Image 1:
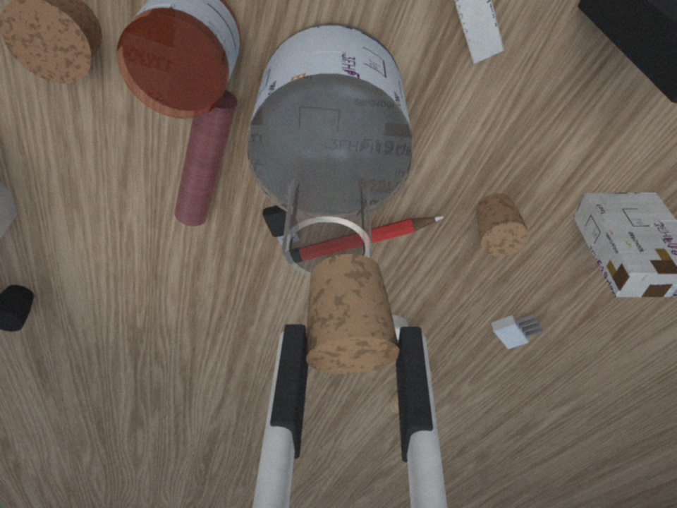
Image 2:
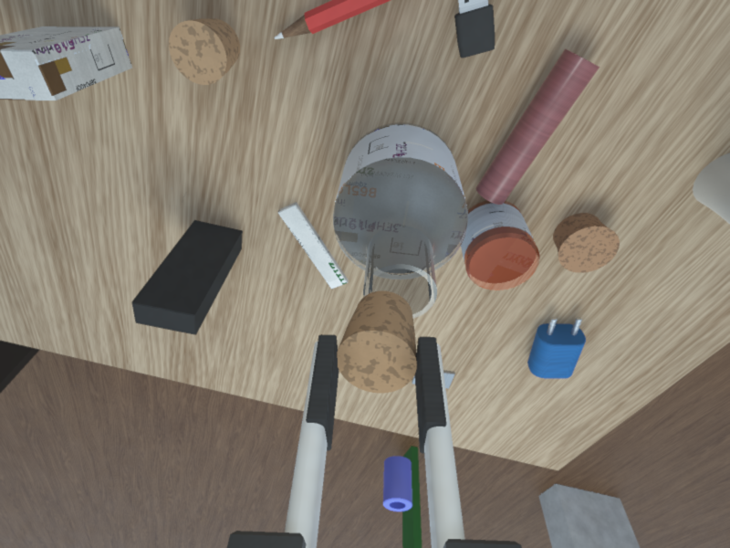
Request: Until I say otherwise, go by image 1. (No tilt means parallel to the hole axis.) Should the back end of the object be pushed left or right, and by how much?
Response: Left, 4.3°

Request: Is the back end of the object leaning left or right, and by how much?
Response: Right, 4.3°

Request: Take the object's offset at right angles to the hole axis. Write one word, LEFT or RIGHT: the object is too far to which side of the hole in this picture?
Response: RIGHT

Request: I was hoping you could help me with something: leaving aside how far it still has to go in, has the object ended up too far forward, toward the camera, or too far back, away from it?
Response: forward

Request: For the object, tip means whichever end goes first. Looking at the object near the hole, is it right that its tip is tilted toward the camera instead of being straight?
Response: Yes

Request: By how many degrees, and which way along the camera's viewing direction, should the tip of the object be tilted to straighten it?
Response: 9.3° away from the camera

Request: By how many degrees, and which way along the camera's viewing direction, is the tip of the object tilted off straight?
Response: 9.3° toward the camera
